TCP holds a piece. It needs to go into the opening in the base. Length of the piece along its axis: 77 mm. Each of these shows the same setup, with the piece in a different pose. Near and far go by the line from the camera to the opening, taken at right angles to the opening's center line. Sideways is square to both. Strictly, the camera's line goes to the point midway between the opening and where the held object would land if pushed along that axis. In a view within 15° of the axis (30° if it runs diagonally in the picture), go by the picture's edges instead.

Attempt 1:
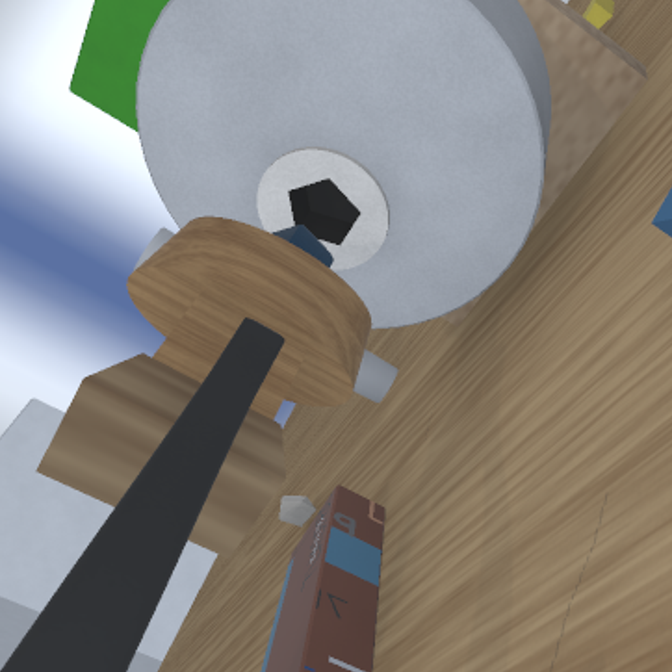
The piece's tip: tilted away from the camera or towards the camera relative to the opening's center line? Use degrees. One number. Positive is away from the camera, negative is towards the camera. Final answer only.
0
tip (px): [298, 251]
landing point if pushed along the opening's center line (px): [323, 212]

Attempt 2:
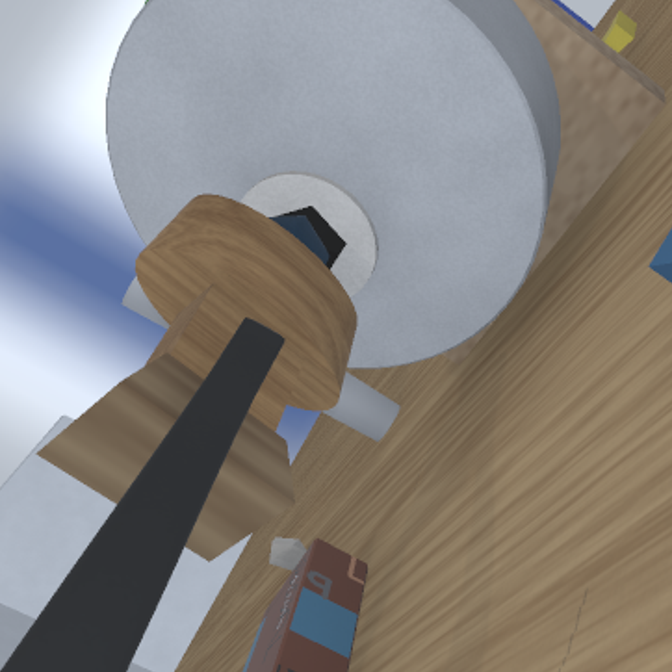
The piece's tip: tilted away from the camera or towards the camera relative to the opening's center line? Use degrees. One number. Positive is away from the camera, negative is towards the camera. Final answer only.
-1
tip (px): [292, 239]
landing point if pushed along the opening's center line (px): [294, 236]

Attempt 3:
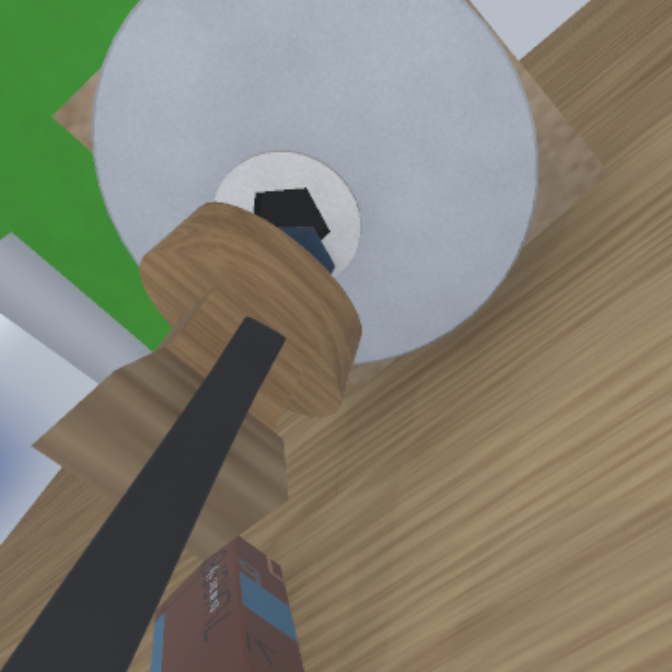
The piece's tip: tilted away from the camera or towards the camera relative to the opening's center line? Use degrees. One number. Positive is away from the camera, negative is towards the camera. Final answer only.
-13
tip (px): [299, 250]
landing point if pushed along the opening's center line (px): [301, 245]

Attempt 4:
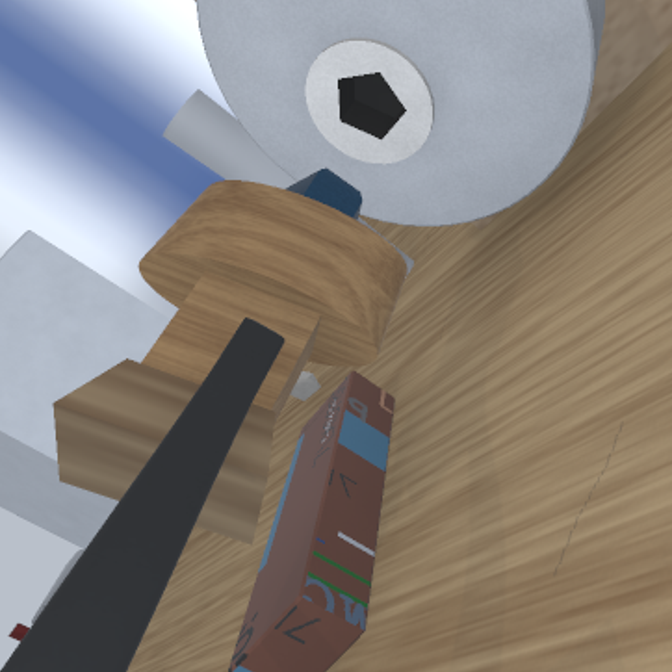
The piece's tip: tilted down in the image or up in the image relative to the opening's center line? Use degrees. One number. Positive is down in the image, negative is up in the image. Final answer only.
-6
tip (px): [331, 195]
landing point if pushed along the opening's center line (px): [380, 115]

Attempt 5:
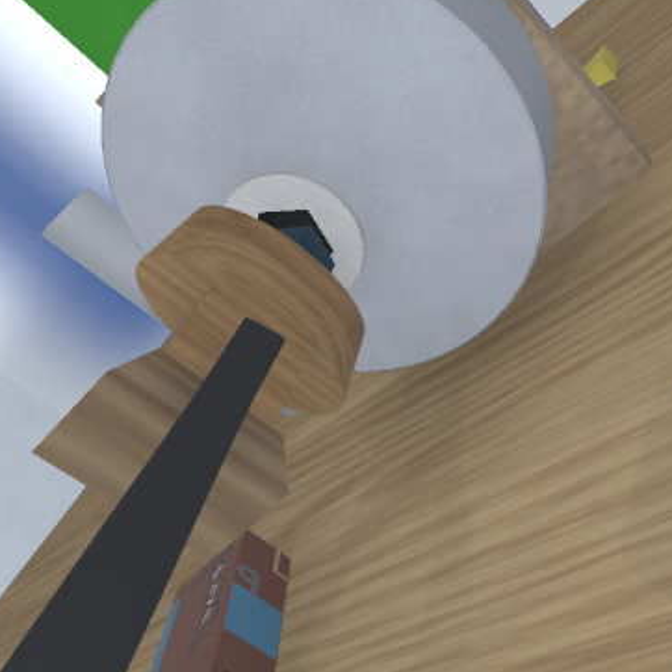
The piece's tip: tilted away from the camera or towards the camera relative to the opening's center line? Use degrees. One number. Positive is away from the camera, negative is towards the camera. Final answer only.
0
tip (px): [299, 250]
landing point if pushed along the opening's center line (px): [300, 248]

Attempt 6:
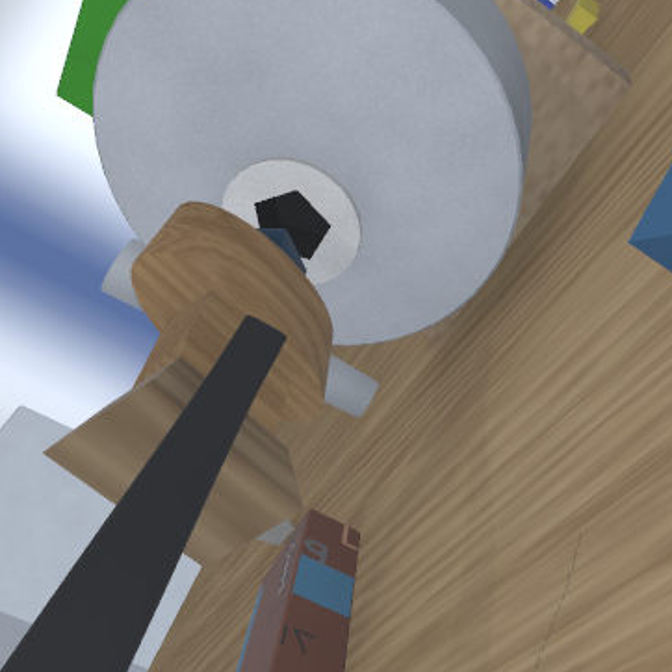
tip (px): [269, 251]
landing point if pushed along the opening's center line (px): [283, 229]

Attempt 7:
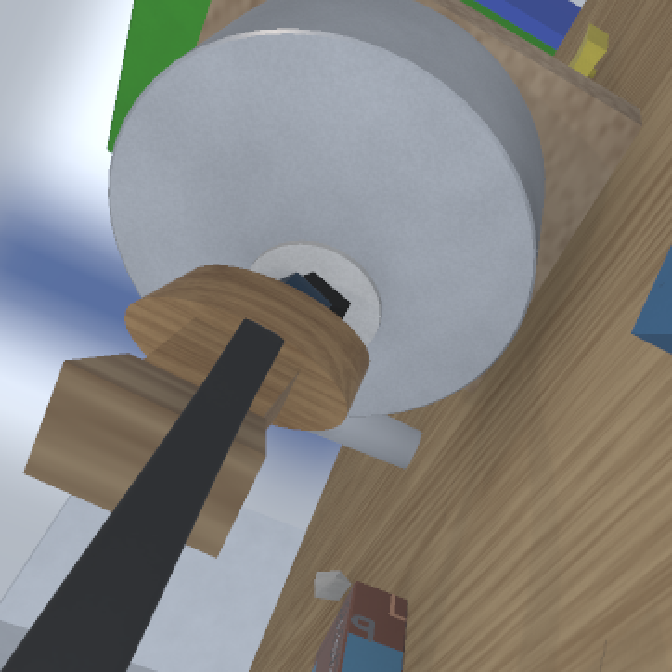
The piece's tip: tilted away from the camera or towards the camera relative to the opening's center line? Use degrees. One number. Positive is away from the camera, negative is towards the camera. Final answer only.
9
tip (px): [298, 303]
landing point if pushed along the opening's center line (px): [300, 300]

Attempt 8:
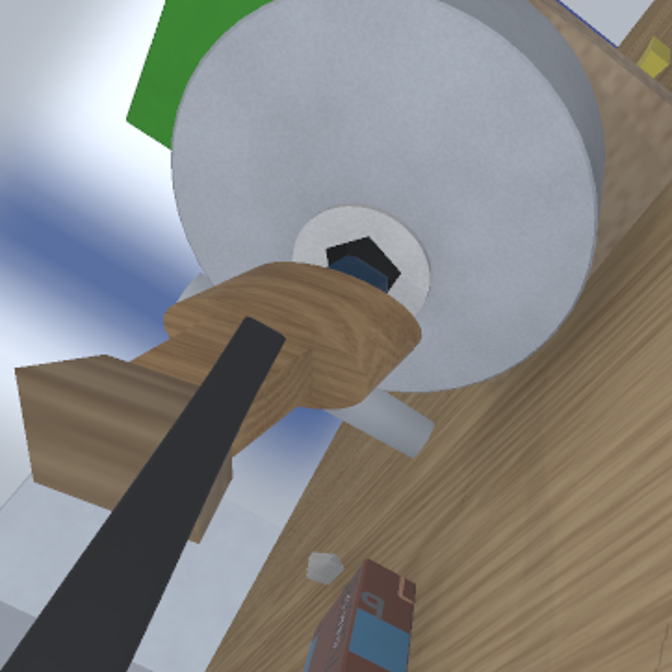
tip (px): [365, 287]
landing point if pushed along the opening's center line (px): [370, 278]
